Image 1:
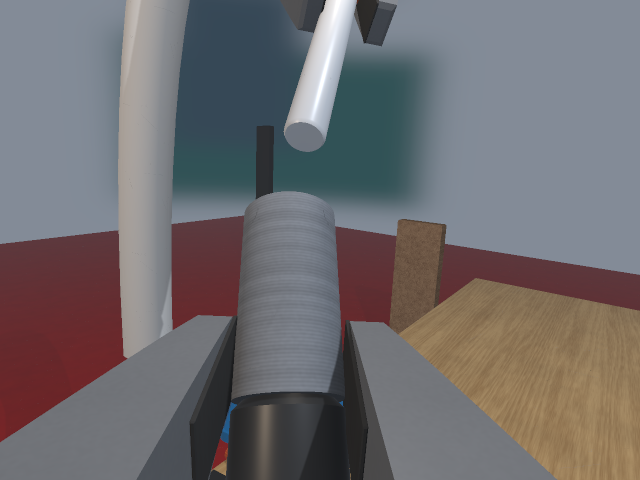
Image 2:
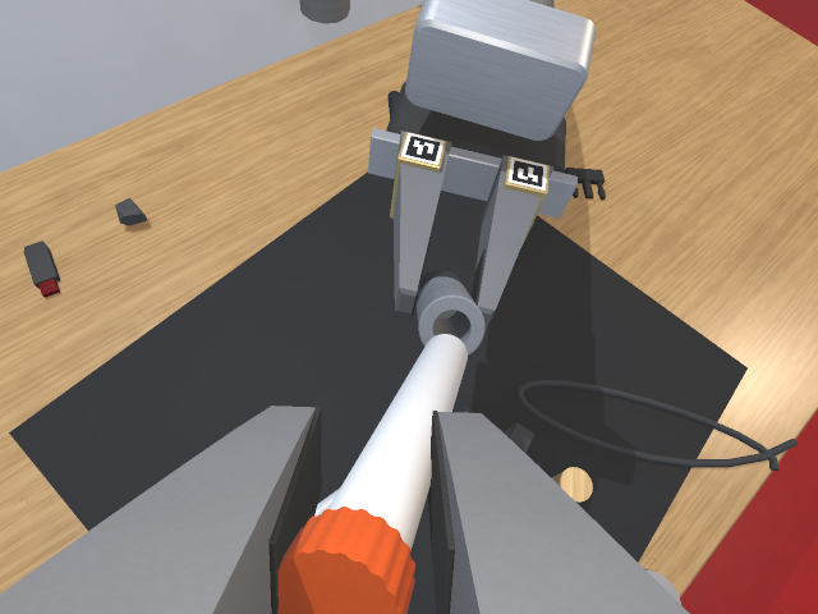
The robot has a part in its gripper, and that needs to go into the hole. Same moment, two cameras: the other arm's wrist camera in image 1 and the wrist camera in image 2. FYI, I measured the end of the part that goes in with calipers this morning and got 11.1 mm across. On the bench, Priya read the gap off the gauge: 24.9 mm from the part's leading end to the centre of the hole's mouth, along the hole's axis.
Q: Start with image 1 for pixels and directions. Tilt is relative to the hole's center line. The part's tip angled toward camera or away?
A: toward
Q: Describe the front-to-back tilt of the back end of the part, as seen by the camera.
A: Leaning away from the camera
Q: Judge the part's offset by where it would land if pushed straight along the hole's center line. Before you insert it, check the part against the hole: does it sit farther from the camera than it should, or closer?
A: Farther
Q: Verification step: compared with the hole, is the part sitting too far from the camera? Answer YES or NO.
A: YES
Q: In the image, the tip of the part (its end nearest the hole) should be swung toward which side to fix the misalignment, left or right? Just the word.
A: right
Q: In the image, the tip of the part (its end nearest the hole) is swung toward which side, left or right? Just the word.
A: left
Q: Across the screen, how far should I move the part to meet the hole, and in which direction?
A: 3.5 mm to the left
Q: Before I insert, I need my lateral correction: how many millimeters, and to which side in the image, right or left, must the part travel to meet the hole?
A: 3.5 mm, left
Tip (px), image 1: (304, 137)
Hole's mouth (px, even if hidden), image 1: (289, 216)
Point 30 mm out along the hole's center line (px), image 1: (290, 119)
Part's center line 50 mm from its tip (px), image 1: (332, 30)
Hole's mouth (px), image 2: (452, 328)
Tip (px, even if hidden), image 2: (446, 354)
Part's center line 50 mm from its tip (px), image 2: (405, 446)
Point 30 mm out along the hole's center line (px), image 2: (463, 358)
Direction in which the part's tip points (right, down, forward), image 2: [0.20, -0.21, 0.96]
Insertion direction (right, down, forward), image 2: [-0.01, -0.20, 0.98]
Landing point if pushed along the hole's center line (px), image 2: (439, 329)
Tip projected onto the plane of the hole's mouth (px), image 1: (305, 219)
